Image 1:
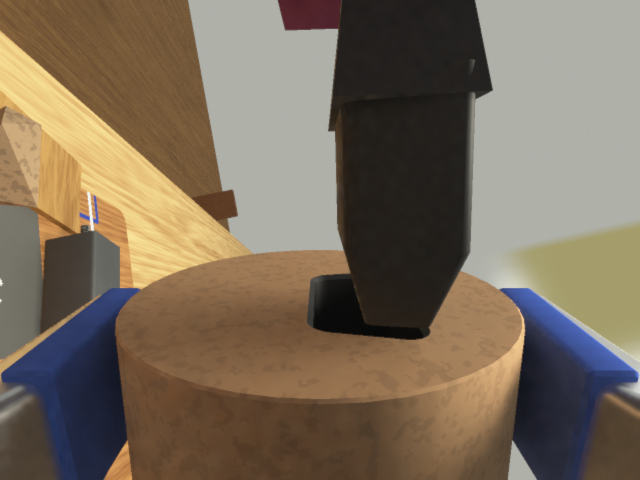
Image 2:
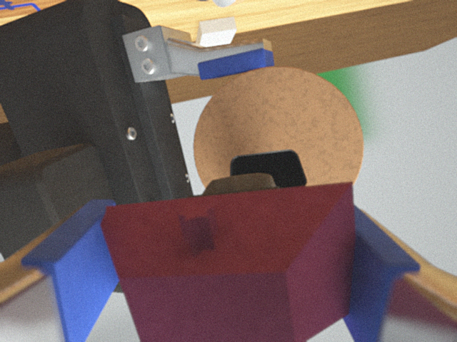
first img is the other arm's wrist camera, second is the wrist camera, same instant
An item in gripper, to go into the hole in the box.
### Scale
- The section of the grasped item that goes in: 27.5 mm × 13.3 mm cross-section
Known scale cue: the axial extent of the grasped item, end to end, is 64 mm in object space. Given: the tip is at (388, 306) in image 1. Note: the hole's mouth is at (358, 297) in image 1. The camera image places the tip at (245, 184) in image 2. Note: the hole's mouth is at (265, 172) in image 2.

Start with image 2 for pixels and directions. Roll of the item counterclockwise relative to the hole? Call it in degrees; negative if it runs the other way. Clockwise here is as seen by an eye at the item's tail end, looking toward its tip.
0
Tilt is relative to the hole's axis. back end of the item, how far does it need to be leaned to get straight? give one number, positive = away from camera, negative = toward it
+3°
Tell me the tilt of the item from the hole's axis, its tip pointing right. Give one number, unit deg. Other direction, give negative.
-1
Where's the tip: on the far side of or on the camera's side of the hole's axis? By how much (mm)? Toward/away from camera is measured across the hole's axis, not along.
far side, 6.4 mm
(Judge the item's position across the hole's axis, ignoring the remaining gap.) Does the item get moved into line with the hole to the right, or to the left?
right
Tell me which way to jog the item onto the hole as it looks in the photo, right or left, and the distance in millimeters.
Right, 6.3 millimeters
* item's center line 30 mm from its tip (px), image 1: (387, 85)
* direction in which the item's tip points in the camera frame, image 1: [0.03, 0.99, 0.16]
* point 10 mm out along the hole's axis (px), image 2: (263, 182)
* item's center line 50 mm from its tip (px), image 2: (220, 262)
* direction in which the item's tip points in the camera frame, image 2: [0.17, -0.31, 0.94]
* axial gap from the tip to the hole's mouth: 1.8 mm
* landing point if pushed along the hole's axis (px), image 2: (245, 182)
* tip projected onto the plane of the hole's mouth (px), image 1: (387, 317)
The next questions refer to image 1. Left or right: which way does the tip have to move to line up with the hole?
left
